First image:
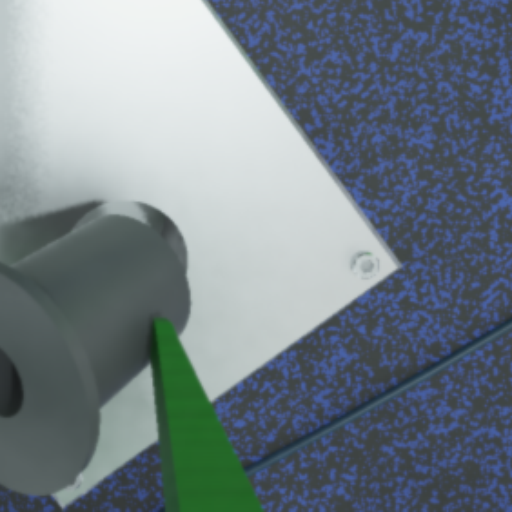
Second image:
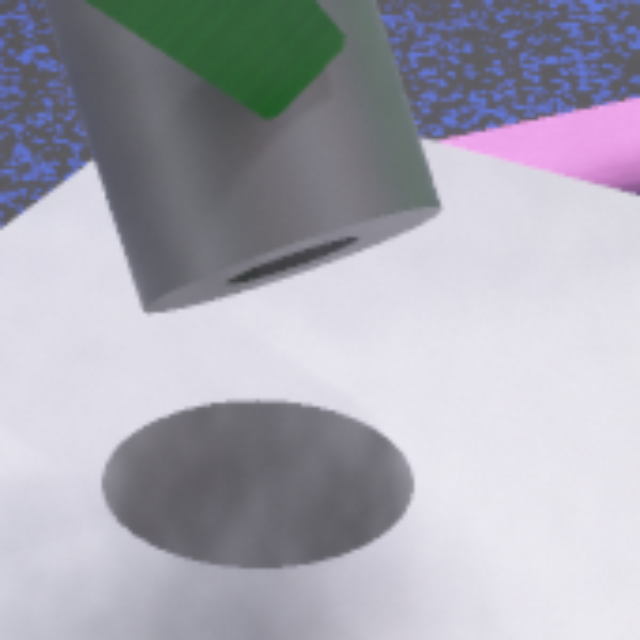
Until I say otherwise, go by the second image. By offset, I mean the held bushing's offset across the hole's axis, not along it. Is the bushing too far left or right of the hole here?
right

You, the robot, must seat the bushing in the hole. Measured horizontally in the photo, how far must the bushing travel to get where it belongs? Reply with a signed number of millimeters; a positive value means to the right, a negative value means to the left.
-2.1 mm

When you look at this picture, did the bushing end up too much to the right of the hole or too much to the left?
right

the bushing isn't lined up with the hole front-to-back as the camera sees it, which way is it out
back, away from the camera

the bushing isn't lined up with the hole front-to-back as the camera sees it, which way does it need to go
forward, toward the camera

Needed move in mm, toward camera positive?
2.4 mm

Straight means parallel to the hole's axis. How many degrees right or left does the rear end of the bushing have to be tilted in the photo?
19° right.

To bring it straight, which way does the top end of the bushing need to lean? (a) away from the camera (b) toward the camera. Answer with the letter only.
b
